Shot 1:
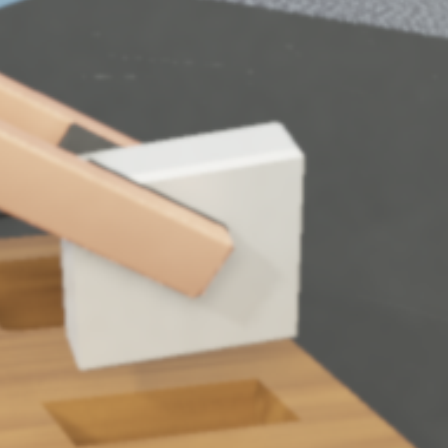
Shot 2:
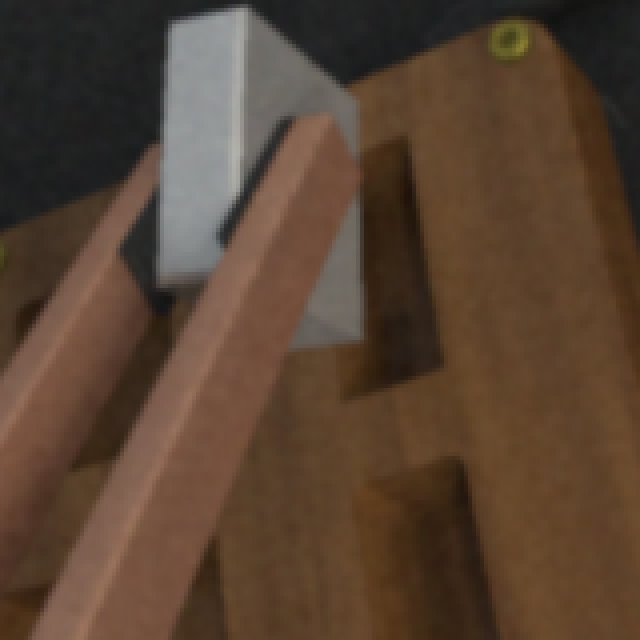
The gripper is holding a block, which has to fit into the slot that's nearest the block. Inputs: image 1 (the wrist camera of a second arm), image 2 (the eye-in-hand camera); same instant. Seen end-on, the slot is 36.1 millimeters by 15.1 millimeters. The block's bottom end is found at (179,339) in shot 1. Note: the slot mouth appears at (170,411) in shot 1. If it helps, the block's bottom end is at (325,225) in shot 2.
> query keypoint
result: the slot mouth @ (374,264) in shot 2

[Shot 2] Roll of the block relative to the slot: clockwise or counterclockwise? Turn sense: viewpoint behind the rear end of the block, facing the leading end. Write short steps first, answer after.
Across its leading end, its midline runs from (324,115) to (327,340)
Matched to the slot, that would run from (305,121) to (347,336)
So it's rolled about 11° clockwise
Answer: clockwise
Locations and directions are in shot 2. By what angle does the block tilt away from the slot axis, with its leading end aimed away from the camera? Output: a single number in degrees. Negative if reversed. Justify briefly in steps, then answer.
If it were straight, the block would be seen about 43° from end-on
It's seen about 34° from end-on
Its rear end leans 43 - 34 = 9° closer to the camera, so its leading end points farther from the camera
Answer: 9
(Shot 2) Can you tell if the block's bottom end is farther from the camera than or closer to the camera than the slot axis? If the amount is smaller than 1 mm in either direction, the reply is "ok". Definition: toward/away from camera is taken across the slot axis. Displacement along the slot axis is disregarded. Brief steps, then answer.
Shot 2: leading end at (325,225), slot at (374,264)
Shot 1: leading end at (179,339), slot at (170,411)
Let g be the gap along the axis, d the offset away from shot 2's camera, and s the offset downward in shot 2
s ≈ 0.0 mm
In shot 2 it looks 7.7 mm out along the axis: 0.66 g + 0.75 d = 7.7
In shot 1 it looks 10.6 mm out along the axis: 0.9 g + 0.4 d + 0.19 s = 10.6
Solving: g = 11.8 mm, d = -0.2 mm
Answer: ok
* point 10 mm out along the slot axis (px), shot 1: (178,350)
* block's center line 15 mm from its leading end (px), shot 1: (178,247)
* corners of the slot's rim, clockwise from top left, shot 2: (314,171), (407,132), (445,368), (341,404)
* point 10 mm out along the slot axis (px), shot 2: (332,231)
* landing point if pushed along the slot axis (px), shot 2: (375,264)
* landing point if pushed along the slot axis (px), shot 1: (169,411)
